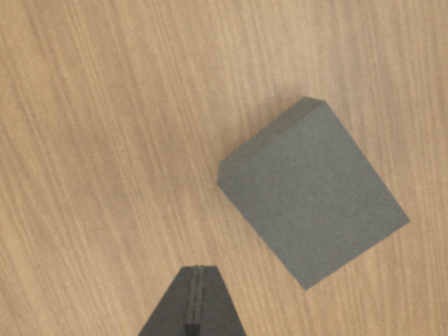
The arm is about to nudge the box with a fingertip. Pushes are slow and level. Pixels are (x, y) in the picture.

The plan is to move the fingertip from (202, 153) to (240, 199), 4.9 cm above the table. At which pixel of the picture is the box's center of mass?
(304, 188)

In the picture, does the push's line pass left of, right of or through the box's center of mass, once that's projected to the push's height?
Left of it

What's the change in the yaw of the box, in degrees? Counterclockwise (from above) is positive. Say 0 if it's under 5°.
17
